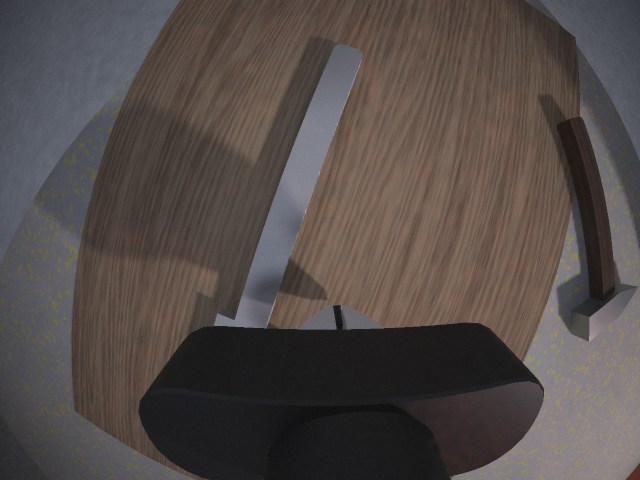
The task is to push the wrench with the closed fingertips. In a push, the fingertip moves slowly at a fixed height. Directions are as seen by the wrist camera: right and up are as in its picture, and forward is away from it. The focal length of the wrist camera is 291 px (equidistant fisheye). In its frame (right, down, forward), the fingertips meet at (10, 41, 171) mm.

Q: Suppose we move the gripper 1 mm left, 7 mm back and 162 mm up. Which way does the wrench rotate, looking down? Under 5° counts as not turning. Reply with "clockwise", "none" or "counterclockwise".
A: counterclockwise
